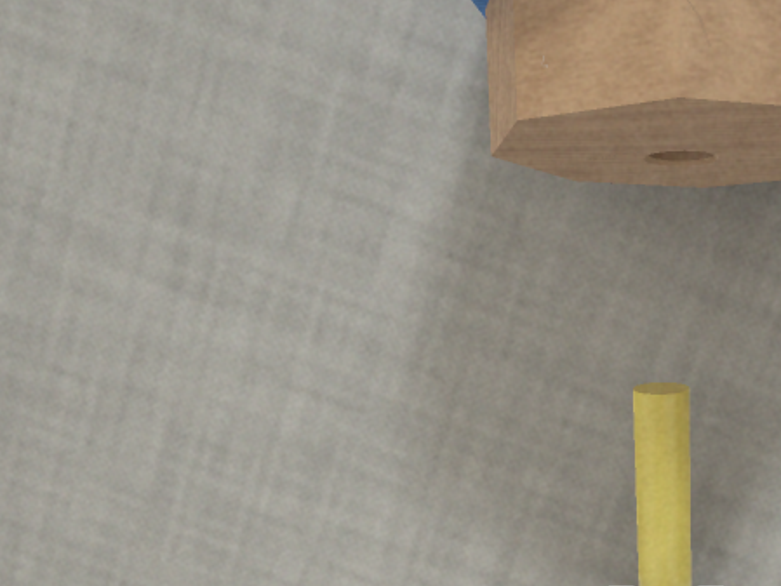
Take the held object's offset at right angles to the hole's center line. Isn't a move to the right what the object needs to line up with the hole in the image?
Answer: Yes

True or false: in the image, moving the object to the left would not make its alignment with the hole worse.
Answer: False

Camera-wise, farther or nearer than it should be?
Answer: Farther

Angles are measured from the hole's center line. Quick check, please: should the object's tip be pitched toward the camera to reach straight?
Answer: No
